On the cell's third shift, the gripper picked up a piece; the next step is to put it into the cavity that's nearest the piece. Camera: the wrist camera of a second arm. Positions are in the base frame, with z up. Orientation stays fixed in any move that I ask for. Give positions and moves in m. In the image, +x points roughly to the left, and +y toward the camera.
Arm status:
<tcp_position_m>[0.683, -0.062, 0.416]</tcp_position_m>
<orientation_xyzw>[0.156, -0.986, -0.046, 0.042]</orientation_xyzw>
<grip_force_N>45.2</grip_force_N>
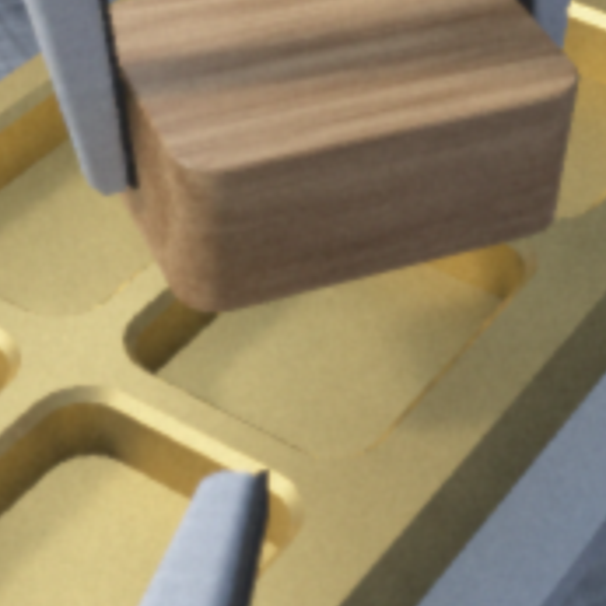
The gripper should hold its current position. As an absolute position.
[0.683, -0.062, 0.416]
